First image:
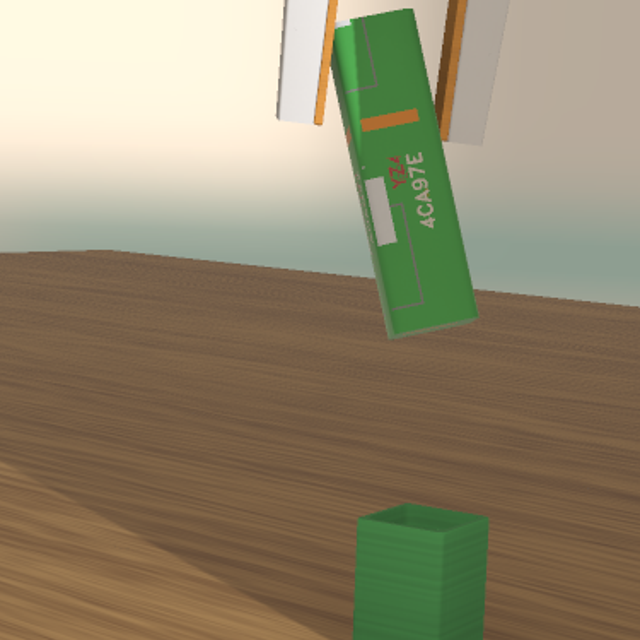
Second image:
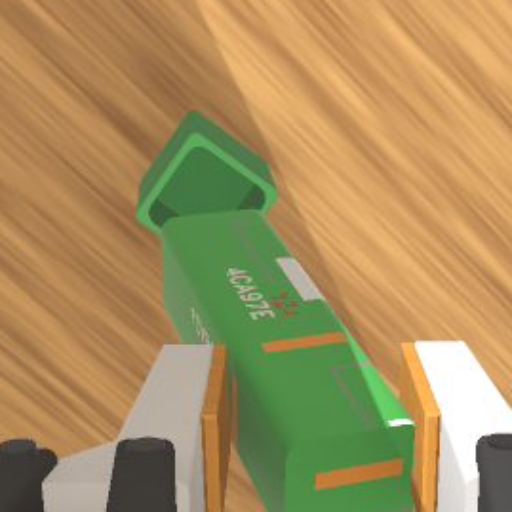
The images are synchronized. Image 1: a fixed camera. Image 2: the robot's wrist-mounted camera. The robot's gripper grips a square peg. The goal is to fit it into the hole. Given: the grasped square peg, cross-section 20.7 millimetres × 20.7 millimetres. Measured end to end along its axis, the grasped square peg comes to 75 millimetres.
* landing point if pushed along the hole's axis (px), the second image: [206, 205]
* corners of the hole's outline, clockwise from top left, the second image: [195, 140], [271, 195], [218, 267], [143, 216]
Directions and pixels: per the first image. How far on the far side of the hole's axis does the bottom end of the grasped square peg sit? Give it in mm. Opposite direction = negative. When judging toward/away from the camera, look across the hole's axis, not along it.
-0.1
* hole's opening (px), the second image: [207, 205]
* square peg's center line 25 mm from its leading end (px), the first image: [411, 226]
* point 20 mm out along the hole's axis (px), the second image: [210, 227]
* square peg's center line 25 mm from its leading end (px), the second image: [251, 324]
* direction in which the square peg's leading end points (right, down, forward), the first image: [0.21, 0.98, -0.03]
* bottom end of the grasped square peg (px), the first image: [433, 328]
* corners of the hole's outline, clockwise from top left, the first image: [364, 517], [408, 504], [482, 516], [440, 531]
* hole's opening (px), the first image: [423, 517]
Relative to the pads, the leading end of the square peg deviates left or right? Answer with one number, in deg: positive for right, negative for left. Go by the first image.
18
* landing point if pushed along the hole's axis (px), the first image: [424, 517]
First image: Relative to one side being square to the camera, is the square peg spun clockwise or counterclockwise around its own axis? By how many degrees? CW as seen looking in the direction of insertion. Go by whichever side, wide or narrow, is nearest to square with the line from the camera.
7 degrees counterclockwise
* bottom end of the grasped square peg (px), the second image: [213, 261]
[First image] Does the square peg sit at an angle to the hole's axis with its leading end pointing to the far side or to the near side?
near side
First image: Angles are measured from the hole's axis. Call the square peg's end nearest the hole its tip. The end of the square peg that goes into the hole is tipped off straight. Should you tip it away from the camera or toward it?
away
